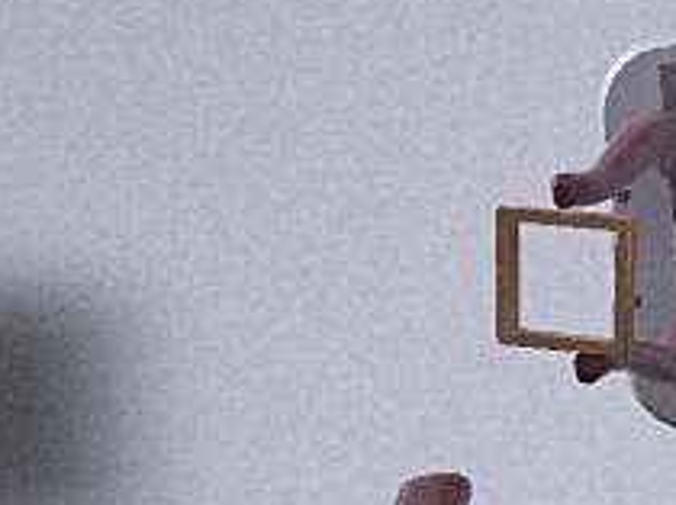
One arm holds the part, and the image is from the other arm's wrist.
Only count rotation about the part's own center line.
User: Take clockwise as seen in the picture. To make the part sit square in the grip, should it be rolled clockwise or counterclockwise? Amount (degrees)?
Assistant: Counterclockwise, 9°
